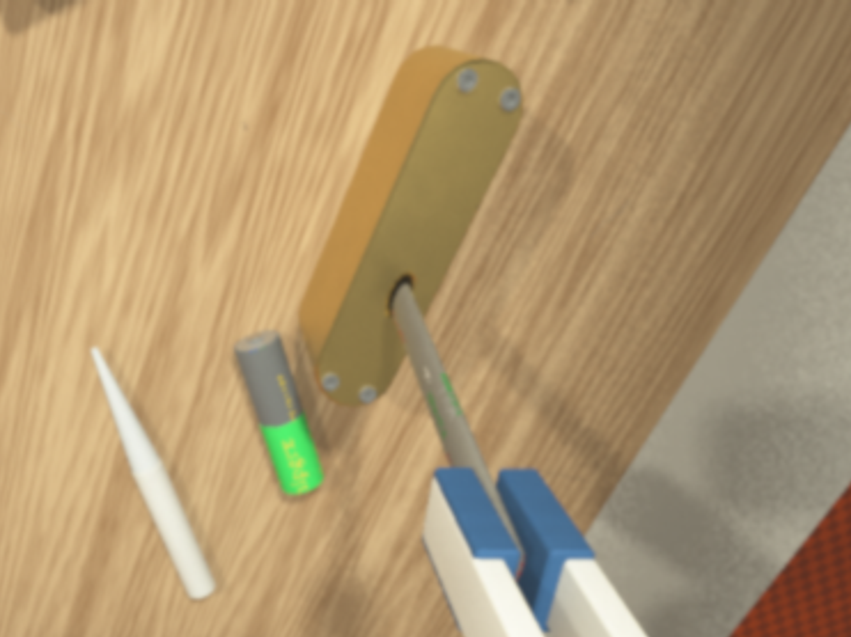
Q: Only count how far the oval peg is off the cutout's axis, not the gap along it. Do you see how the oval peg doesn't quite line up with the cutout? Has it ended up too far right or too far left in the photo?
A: It's ended up too far left.
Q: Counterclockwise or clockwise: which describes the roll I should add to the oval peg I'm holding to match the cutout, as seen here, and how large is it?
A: Clockwise, 18°.
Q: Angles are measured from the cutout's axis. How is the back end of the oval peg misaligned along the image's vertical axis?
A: Tilted down
